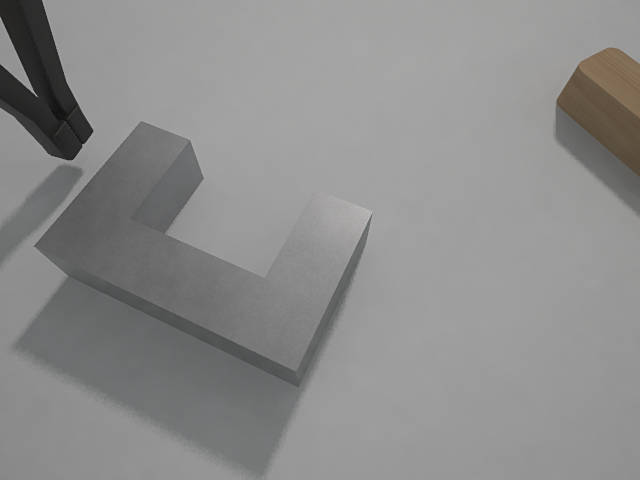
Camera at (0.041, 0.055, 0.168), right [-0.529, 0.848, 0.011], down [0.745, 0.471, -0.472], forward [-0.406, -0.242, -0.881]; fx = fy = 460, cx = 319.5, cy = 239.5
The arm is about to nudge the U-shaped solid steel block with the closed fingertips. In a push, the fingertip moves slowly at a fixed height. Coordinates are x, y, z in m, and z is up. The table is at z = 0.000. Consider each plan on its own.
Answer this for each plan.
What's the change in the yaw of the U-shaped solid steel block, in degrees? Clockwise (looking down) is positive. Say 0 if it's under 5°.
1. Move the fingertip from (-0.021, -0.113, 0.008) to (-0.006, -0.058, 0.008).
0
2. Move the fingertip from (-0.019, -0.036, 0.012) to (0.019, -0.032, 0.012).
-19
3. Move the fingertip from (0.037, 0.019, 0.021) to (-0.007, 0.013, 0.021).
-27
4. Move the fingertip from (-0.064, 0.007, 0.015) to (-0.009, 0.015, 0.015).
29
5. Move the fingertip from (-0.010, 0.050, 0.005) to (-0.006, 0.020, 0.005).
0
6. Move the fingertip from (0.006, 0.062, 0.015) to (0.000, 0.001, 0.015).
0
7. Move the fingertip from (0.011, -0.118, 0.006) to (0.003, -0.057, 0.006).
0
